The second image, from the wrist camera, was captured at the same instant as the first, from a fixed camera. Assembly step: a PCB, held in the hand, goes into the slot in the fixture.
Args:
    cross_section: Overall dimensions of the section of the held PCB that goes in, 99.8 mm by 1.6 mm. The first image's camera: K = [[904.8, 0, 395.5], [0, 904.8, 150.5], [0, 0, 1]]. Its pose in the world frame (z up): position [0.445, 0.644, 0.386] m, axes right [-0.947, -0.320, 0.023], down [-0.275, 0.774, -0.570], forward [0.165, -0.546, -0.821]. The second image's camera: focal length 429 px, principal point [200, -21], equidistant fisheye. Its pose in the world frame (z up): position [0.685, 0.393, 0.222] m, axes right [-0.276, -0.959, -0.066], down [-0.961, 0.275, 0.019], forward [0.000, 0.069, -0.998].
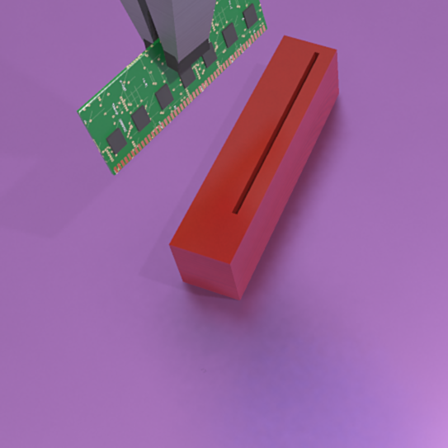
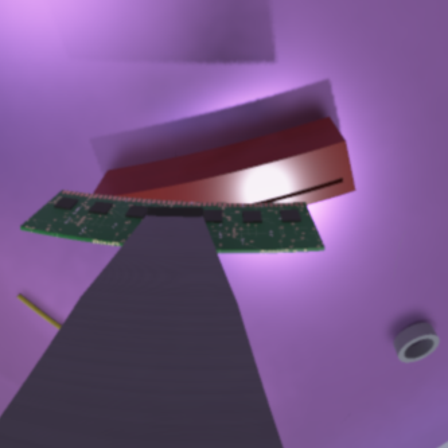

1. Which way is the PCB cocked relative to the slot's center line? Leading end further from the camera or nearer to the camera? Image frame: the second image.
further
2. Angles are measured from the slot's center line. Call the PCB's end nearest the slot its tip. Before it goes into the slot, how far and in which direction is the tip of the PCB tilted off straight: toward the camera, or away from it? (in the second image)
8.2° away from the camera
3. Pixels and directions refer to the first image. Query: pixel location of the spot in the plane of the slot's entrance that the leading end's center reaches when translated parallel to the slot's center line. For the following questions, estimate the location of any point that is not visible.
[206, 142]
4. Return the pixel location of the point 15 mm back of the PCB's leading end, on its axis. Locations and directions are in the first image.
[184, 74]
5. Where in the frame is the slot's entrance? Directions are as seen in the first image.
[278, 127]
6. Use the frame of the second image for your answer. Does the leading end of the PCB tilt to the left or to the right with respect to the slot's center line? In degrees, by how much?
right, 0.9°
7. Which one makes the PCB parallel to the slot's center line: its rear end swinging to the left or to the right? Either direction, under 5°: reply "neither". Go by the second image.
neither
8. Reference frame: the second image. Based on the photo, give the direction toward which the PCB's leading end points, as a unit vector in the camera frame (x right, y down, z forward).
[0.07, 0.12, 0.99]
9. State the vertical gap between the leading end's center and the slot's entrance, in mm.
34.0 mm
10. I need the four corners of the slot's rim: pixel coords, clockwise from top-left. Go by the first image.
[313, 54], [318, 55], [238, 211], [233, 209]
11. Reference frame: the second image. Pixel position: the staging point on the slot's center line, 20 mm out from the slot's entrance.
[243, 229]
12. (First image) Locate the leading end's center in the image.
[194, 97]
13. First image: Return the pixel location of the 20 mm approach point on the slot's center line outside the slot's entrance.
[274, 102]
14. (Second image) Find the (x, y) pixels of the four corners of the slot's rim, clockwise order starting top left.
[147, 223], [339, 178], [340, 183], [148, 227]
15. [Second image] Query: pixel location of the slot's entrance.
[242, 207]
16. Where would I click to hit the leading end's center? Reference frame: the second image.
[180, 202]
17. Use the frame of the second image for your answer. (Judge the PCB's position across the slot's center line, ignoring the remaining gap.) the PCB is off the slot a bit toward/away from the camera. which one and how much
toward, 21.1 mm
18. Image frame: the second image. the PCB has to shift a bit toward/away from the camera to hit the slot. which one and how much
away, 21.1 mm
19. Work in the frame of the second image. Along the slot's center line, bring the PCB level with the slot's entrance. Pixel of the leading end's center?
[187, 166]
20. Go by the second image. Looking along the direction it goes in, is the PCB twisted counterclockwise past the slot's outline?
No.
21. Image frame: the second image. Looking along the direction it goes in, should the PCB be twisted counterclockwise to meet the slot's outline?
Yes.
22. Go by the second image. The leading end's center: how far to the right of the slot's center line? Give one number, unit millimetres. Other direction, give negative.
-27.4
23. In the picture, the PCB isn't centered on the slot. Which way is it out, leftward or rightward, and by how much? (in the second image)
Leftward, 27.4 mm
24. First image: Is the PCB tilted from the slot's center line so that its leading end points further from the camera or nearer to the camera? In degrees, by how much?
nearer, 5.9°
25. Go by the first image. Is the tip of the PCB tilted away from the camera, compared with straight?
No
